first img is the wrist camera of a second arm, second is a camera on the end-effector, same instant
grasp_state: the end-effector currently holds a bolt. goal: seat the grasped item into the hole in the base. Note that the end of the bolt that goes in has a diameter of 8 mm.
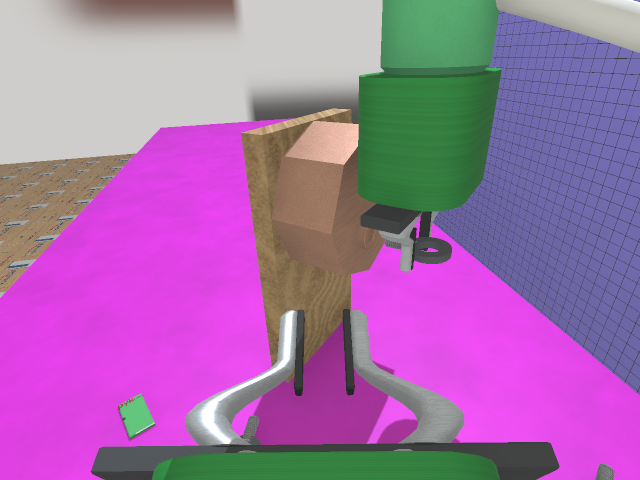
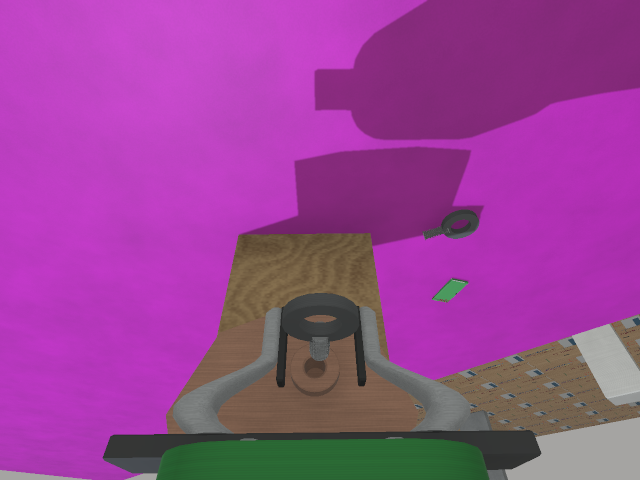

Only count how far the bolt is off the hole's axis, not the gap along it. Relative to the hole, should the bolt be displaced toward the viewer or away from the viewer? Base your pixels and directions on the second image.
Toward the viewer
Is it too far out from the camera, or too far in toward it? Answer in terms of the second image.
Too far out from the camera, 1 mm.
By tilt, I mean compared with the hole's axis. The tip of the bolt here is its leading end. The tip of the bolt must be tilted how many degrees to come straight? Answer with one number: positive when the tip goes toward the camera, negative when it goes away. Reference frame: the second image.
+2°
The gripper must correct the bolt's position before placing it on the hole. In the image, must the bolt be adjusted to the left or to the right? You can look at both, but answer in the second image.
To the left
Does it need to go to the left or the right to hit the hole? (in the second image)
left
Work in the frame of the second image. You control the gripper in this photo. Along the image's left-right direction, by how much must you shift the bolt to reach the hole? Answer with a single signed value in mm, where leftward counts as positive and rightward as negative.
+2 mm
